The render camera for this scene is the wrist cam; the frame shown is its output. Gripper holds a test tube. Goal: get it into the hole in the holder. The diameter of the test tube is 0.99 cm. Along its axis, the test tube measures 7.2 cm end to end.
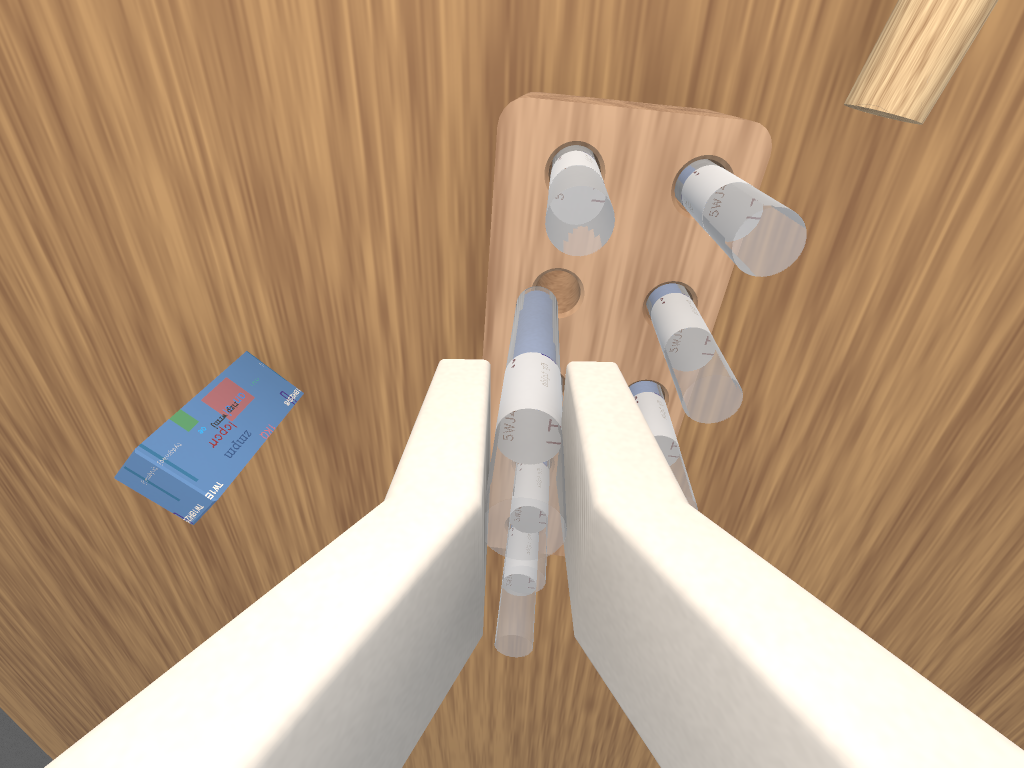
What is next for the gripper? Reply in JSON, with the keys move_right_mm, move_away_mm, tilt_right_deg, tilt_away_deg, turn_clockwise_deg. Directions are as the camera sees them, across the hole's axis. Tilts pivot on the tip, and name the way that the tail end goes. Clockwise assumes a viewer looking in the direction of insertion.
{"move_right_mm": 4.7, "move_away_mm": -2.6, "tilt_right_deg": -1, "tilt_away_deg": 2, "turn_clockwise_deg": 0}
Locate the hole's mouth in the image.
(557, 293)
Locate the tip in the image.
(536, 304)
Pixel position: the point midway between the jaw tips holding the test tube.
(525, 426)
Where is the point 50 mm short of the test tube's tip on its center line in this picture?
(529, 420)
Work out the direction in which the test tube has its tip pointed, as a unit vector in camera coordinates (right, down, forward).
[0.06, -0.49, 0.87]
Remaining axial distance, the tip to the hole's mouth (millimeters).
1 mm
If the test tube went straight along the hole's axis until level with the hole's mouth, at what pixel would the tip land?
(537, 302)
